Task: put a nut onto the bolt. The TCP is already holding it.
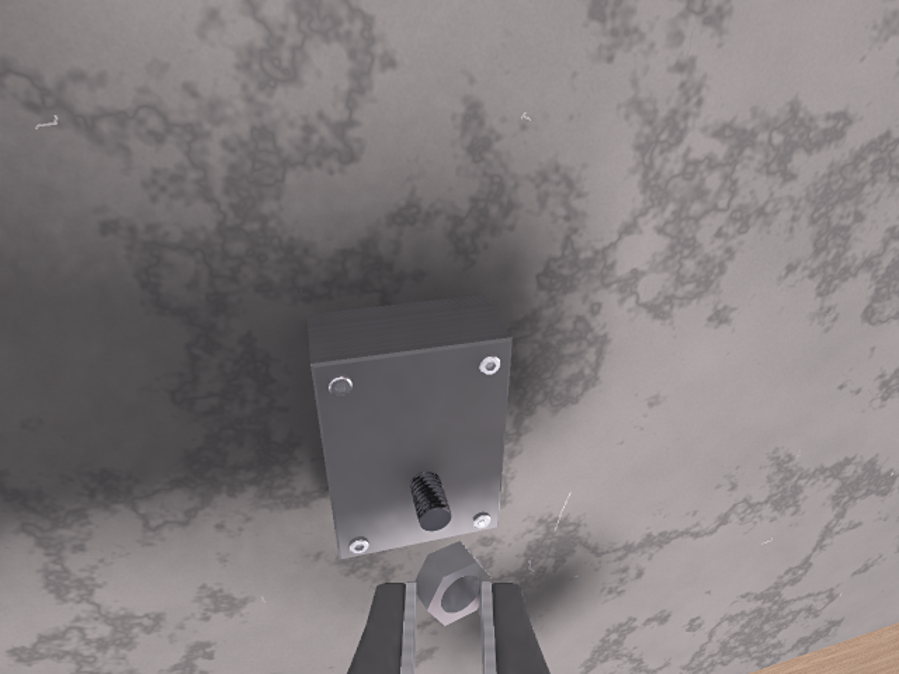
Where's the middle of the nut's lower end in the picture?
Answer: (444, 570)
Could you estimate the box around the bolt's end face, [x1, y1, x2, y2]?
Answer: [419, 508, 451, 531]
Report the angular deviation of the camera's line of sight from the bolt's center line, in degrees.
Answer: 50.6 degrees
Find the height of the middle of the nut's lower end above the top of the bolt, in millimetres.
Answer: 15.6 mm
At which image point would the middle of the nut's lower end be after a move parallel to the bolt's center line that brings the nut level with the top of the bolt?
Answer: (427, 512)
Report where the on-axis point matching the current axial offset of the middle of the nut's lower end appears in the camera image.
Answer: (452, 578)
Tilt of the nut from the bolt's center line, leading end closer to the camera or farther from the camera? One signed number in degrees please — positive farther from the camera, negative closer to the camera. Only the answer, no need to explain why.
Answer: +4.9
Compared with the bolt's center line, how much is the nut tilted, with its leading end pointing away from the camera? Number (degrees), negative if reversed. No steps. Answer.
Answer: +4.9
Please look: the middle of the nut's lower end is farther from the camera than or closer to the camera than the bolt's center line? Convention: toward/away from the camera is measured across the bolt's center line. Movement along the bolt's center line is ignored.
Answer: closer
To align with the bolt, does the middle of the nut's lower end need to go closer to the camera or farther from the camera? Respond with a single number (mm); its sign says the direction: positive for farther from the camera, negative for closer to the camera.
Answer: +3.4
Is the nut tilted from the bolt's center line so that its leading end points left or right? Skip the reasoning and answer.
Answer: left
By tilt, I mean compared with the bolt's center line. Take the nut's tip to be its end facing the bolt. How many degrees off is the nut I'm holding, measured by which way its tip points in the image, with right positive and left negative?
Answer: -16.2°
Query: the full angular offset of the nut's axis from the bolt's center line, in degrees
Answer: 16.9 degrees
